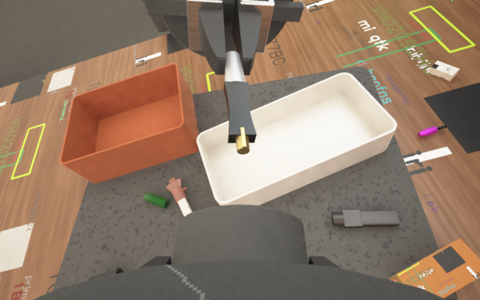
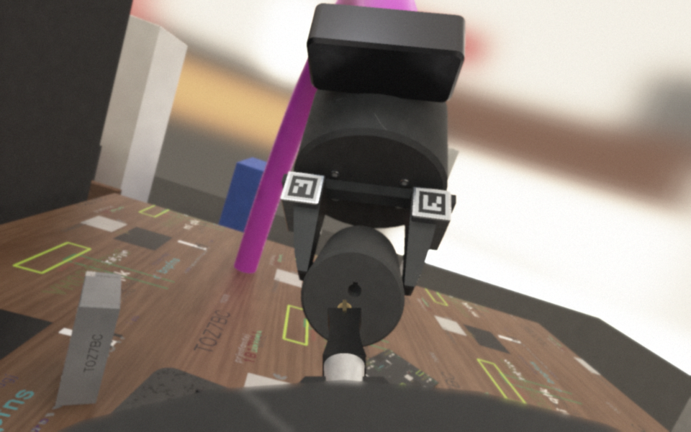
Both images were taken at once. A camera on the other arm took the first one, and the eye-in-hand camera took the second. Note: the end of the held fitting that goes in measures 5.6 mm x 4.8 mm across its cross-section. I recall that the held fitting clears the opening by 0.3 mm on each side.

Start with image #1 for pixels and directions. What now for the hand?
Swing the held fitting's tail end 5 deg right, pivoting on its tip. Roll it 6 deg clockwise, as seen from its tail end. Move the held fitting 1.9 mm left and 2.5 mm away from the camera. Then slide it straight in.
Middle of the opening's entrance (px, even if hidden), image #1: (238, 221)
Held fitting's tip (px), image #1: (243, 151)
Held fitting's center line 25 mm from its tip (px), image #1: (237, 101)
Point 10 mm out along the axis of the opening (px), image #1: (238, 193)
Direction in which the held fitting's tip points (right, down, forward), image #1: [0.09, 0.84, -0.54]
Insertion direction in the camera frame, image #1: [0.00, 0.84, -0.54]
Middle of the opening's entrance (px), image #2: (354, 290)
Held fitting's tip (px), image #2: (344, 309)
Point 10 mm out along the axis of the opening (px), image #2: (352, 299)
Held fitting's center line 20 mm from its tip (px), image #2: (344, 338)
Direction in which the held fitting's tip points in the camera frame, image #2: [0.00, -0.16, 0.99]
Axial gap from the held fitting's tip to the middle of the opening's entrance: 25.4 mm
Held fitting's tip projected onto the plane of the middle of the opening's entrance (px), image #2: (350, 283)
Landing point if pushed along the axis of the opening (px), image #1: (244, 219)
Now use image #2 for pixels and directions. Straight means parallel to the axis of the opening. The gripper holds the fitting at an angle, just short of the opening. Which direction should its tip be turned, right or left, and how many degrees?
Right, 5 degrees
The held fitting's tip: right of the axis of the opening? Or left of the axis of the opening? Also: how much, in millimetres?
2.1 mm left
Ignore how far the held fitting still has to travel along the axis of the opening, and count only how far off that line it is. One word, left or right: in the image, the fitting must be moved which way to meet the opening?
right
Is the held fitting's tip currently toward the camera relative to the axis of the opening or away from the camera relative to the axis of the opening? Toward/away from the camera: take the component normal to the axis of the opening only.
Toward
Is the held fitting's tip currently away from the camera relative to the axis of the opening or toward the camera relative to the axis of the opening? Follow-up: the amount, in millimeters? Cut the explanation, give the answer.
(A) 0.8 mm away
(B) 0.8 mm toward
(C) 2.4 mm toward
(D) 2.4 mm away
C
